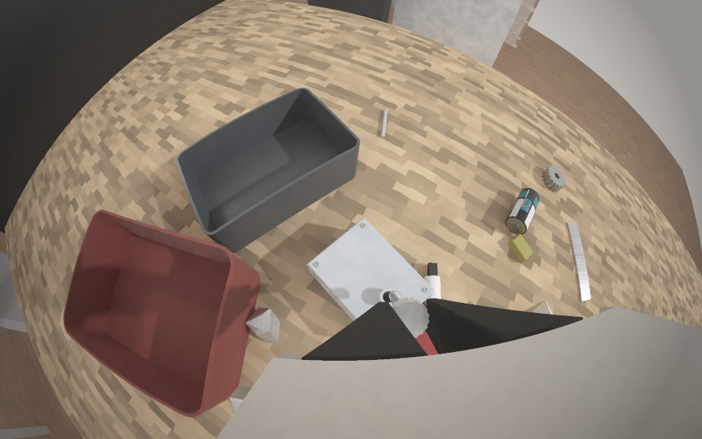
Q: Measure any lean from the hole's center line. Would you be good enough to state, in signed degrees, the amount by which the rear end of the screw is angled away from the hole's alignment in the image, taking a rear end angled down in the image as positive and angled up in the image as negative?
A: +21°

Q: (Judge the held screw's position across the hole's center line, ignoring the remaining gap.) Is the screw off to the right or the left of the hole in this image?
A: The right

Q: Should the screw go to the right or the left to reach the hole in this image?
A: The left

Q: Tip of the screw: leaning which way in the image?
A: Right

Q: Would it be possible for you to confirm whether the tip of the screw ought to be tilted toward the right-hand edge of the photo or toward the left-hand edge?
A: It ought to be tilted toward the left-hand edge.
